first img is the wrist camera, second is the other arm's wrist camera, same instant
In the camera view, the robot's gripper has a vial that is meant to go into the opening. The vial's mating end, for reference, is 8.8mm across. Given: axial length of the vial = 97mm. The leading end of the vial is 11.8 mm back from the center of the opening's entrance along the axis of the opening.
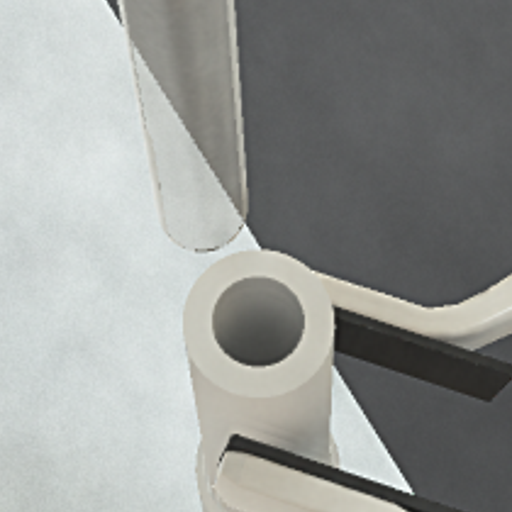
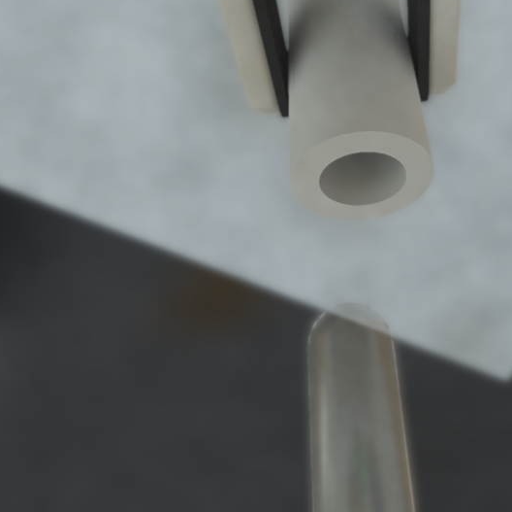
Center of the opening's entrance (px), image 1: (258, 320)
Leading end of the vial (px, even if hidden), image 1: (204, 226)
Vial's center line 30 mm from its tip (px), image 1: (182, 52)
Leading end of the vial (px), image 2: (347, 306)
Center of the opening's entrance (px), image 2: (363, 180)
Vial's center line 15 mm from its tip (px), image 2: (360, 462)
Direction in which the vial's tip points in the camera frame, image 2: [-0.10, -0.84, 0.53]
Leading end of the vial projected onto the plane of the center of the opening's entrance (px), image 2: (340, 213)
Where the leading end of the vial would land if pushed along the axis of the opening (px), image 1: (211, 278)

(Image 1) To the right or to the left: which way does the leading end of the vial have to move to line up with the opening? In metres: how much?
Right, 0.004 m

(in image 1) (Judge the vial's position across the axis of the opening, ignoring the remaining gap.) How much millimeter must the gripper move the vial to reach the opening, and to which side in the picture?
4 mm to the right

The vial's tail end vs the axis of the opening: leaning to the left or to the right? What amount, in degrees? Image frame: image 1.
0 degrees

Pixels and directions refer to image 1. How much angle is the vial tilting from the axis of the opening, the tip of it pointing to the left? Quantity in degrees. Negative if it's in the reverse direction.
0

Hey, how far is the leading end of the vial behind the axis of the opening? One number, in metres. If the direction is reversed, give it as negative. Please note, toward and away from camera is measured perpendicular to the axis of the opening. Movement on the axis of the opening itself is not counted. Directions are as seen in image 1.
0.005

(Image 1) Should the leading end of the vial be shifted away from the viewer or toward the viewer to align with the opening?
Toward

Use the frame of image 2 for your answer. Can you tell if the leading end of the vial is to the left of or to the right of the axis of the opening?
Left
